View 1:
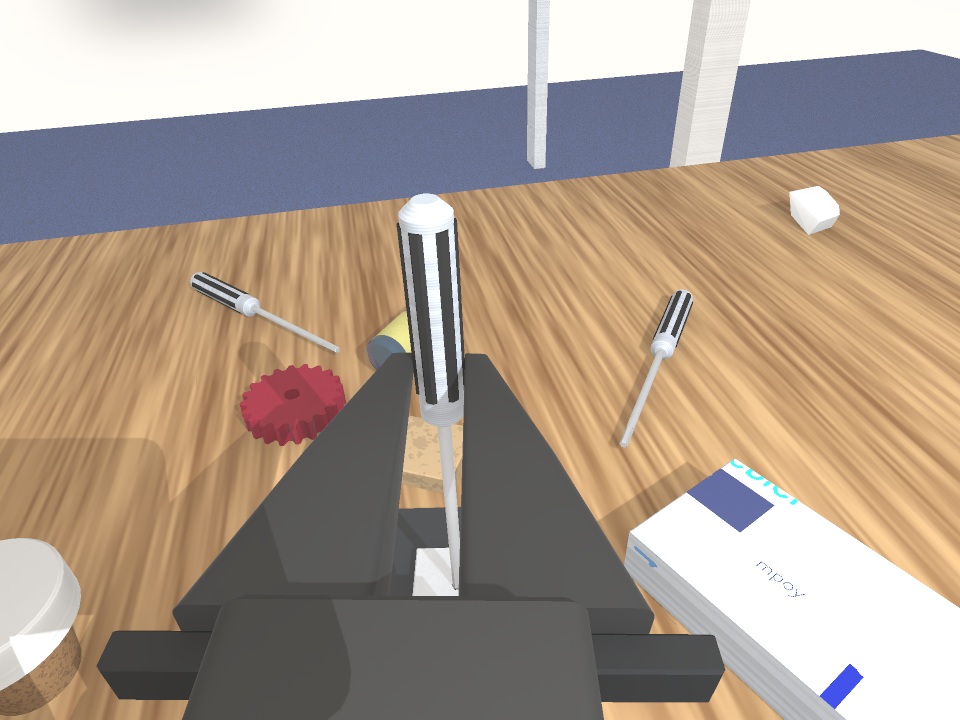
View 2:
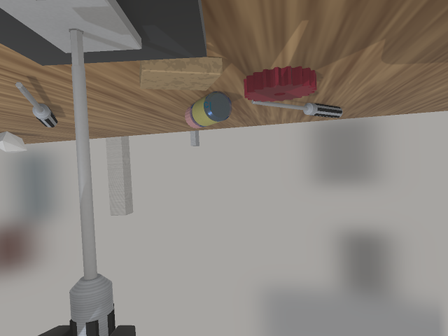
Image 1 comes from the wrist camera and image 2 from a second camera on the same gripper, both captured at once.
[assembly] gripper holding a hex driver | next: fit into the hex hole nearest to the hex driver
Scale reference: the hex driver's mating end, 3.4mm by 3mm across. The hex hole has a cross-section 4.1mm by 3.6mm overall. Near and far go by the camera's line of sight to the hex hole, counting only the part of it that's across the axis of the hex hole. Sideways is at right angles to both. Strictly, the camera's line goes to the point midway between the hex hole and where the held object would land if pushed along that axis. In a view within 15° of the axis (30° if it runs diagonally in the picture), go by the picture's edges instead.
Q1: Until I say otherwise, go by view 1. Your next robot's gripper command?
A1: It's lined up and straight, so push it straight in.

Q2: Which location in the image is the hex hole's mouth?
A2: (458, 584)

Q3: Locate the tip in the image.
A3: (458, 584)

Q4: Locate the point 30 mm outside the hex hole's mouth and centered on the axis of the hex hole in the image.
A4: (452, 522)

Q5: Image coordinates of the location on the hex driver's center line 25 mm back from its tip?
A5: (453, 533)

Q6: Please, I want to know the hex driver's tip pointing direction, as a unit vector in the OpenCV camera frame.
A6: [0.03, 0.80, 0.59]

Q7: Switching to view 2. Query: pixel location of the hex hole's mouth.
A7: (76, 31)

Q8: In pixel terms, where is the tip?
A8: (76, 31)

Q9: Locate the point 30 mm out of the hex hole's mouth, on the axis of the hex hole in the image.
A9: (82, 138)

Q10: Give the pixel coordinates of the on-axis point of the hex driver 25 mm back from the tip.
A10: (81, 121)

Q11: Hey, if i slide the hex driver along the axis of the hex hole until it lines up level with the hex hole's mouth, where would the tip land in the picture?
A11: (76, 31)

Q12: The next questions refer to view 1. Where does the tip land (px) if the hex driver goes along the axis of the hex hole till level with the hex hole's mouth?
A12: (458, 584)
